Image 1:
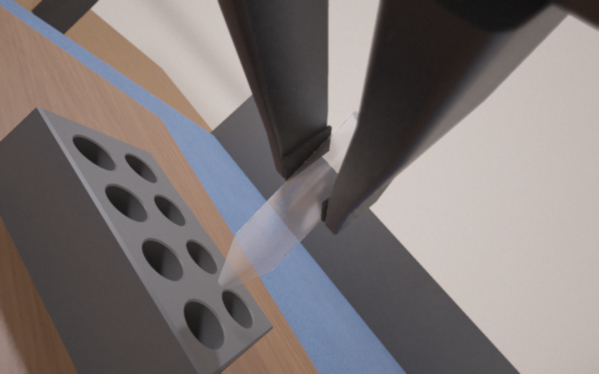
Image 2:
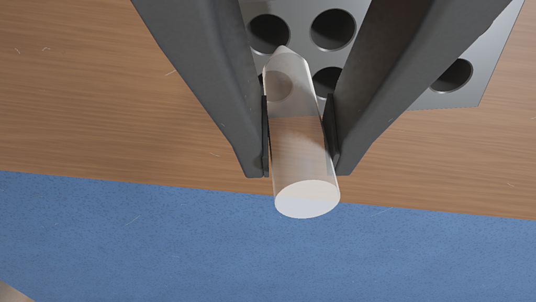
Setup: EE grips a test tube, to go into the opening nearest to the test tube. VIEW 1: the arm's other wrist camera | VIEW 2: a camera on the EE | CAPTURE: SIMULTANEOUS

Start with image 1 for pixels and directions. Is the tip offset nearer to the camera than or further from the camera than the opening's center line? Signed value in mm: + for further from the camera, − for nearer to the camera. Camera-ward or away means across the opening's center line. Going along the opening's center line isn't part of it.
0.6
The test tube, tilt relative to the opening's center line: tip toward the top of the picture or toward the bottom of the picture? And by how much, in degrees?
down, 5°
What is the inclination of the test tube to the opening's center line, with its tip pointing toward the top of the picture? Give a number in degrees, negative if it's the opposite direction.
-5
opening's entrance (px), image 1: (206, 323)
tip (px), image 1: (223, 284)
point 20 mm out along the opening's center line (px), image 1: (244, 290)
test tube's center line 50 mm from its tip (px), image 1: (311, 192)
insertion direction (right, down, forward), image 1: [-0.75, 0.66, 0.05]
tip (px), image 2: (281, 50)
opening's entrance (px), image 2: (267, 35)
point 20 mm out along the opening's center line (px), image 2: (266, 59)
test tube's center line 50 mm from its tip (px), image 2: (294, 124)
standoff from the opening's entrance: 14.7 mm
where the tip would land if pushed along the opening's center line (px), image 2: (281, 33)
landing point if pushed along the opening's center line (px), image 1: (195, 308)
